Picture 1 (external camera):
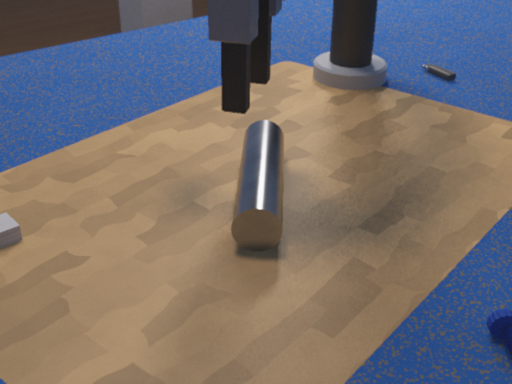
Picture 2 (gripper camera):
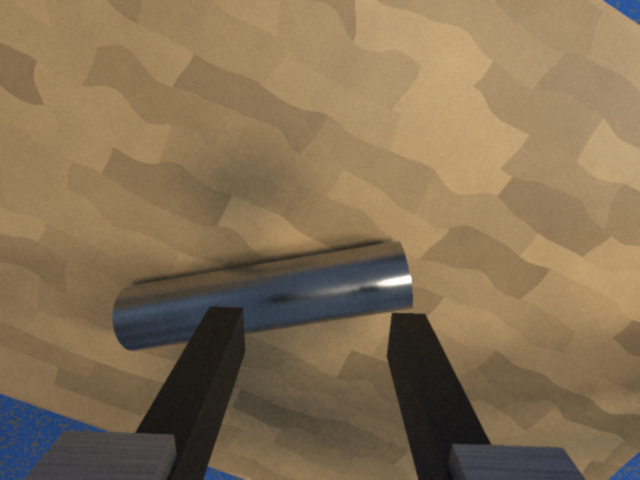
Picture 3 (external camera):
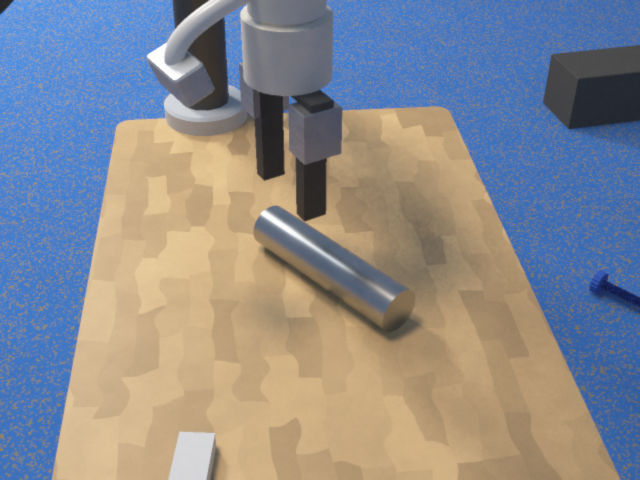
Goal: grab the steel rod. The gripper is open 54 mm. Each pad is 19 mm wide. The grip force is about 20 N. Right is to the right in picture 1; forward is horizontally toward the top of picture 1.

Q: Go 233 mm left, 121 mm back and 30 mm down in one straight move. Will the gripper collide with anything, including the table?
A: No
